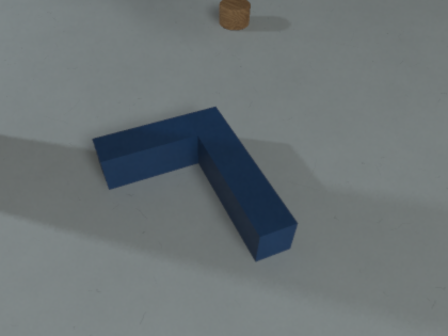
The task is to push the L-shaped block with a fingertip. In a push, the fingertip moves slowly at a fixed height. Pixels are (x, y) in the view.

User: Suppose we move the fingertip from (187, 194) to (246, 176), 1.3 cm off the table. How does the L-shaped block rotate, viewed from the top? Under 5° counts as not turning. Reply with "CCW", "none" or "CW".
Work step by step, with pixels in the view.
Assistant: In the view, it goes mostly right.
The center of mass is at (201, 167).
The push's line passes below the center of mass.
Pushing right, below the center of mass, turns it counterclockwise.
Answer: CCW
